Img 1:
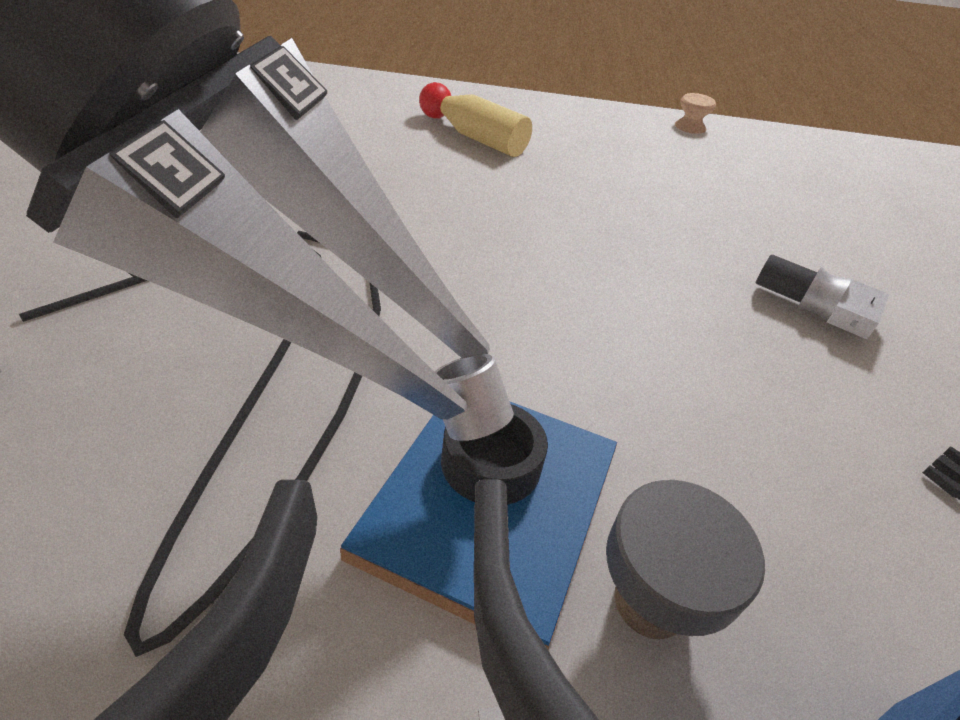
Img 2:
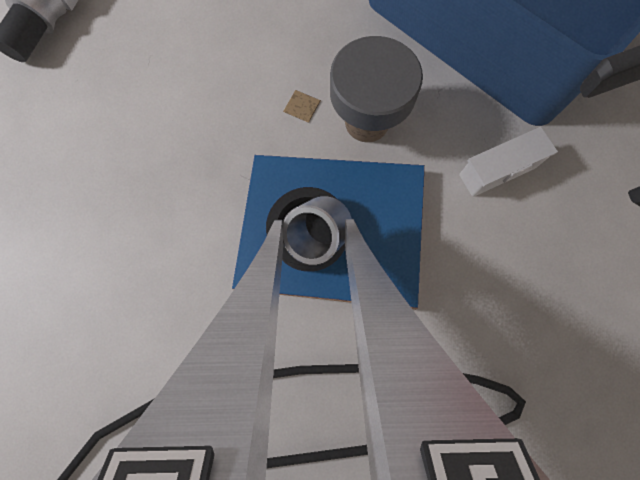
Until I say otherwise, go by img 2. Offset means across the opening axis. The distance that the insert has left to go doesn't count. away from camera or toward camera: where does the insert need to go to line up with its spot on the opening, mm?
away from camera, 7.2 mm
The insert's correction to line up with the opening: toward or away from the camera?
Away
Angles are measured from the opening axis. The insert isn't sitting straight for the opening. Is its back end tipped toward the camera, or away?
Toward
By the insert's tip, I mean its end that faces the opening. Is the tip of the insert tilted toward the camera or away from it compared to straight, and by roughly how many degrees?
Away from the camera, 25.8°
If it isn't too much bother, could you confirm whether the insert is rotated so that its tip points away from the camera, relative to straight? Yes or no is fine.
Yes
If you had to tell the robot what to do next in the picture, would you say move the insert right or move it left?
I'd say move it left.
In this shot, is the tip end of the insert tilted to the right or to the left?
It's tilted to the right.
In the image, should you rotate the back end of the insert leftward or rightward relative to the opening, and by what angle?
Rightward, 22.2°
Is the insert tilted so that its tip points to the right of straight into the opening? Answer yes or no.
yes
